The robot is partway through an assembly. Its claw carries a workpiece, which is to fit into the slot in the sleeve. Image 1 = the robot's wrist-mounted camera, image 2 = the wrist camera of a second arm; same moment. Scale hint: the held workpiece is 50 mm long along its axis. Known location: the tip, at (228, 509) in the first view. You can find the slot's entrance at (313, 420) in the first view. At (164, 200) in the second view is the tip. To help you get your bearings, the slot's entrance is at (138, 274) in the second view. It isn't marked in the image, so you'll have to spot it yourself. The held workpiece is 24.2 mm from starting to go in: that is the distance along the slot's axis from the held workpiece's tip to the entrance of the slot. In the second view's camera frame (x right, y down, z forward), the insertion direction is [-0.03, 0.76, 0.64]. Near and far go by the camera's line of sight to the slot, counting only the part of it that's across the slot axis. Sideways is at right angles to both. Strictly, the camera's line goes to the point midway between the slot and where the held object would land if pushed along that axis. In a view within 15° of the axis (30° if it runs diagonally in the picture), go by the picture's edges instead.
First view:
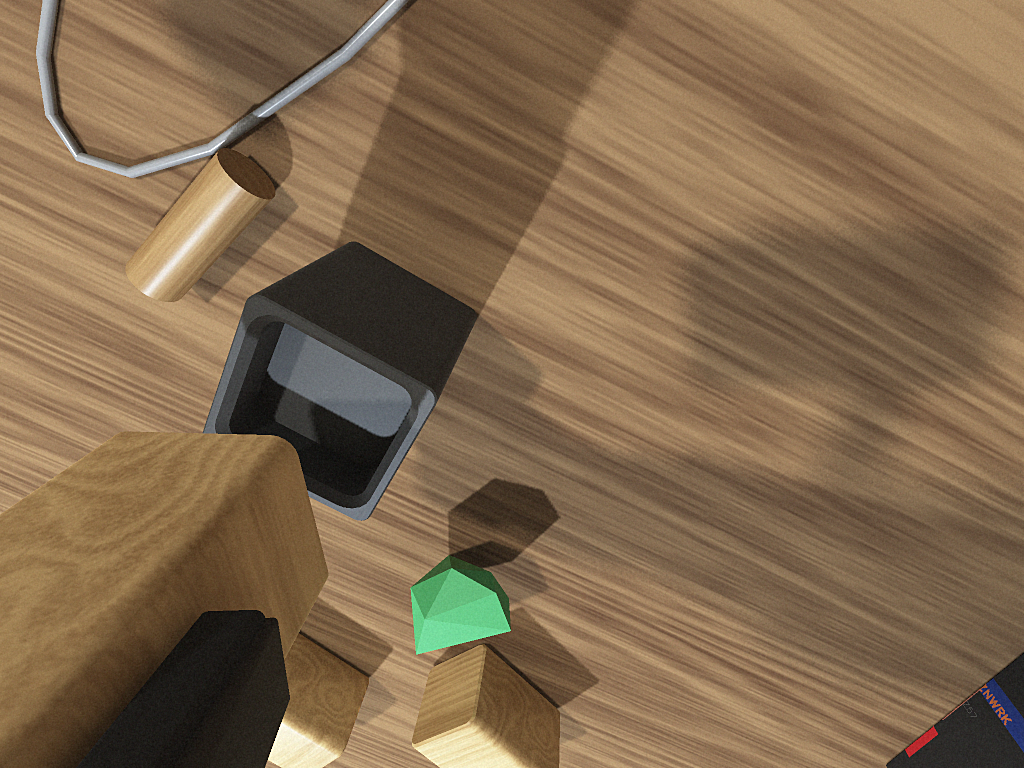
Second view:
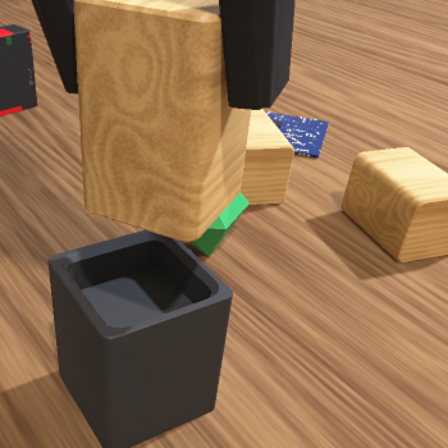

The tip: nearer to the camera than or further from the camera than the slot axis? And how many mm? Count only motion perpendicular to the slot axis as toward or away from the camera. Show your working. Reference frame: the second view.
The second view: tip at (164, 200), slot at (138, 274)
The first view: tip at (228, 509), slot at (313, 420)
Let g be the gap along the axis, d the offset away from the second view's camera, and s the offset to the right in the second view
s ≈ 6.5 mm
In the second view it looks 19.9 mm out along the axis: 0.8 g + 0.6 d - 0.01 s = 19.9
In the first view it looks -1.0 mm across the axis (right is positive): 0.95 d - 0.31 s = -1.0
Solving: g = 24.2 mm, d = 1.1 mm
Final answer: 1.1 mm further
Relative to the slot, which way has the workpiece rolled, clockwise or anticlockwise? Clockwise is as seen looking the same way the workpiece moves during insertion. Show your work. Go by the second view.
Across its tip, its midline runs from (114, 185) to (217, 215)
Matched to the slot, that would run from (136, 175) to (195, 228)
So it's rolled about 32° anticlockwise
Final answer: anticlockwise
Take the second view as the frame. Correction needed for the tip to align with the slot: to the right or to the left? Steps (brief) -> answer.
Tip at (164, 200), slot at (138, 274)
Gap along the axis ≈ 24.2 mm
Pushed straight in, it lands at (160, 273)
Its miss has a component of 22.2 px to the right
Scale that way ≈ 3.42 px/mm
Offset = 22.2 / 3.42 = 6.5 mm
Final answer: left
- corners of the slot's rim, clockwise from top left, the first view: (262, 316), (415, 399), (355, 507), (219, 438)
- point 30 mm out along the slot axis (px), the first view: (230, 515)
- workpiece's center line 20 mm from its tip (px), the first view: (145, 604)
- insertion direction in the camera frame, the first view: [0.12, -0.44, 0.89]
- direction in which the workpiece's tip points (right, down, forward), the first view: [0.11, -0.44, 0.89]
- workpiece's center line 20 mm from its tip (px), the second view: (167, 127)
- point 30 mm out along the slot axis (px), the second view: (140, 181)
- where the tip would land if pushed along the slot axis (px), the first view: (293, 435)
